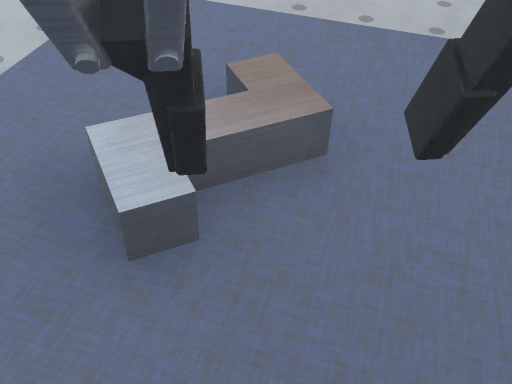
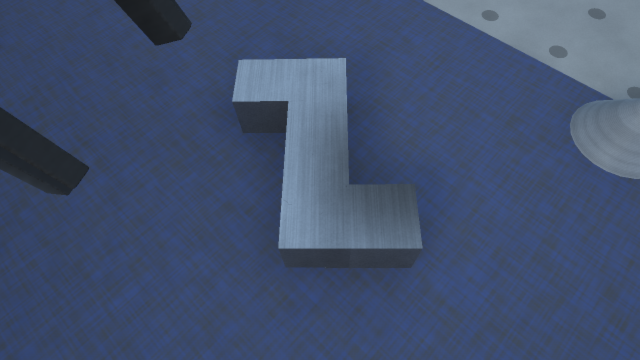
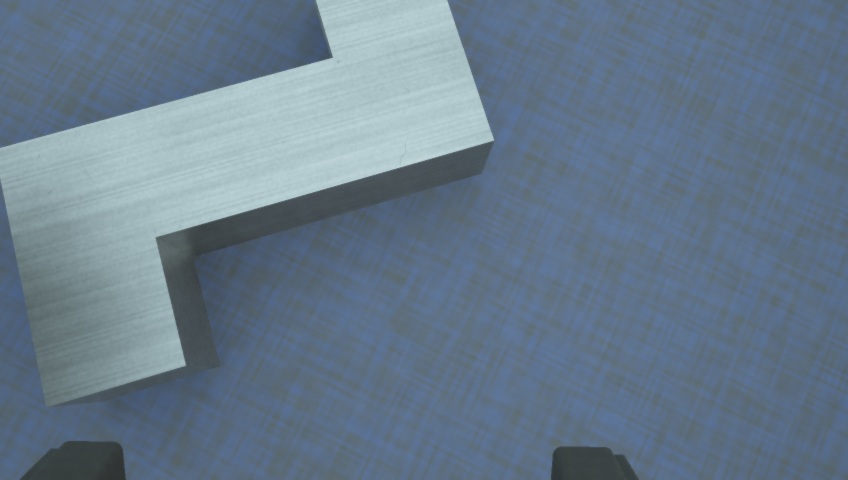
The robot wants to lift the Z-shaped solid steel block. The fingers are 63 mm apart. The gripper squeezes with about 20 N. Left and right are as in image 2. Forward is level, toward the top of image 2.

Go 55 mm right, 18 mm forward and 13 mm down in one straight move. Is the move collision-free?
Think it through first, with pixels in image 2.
Path of the gripper's tip: (127, 99) to (278, 84)
Height above the table: 60 mm to 47 mm
Nothing is in the way.
Answer: Yes.
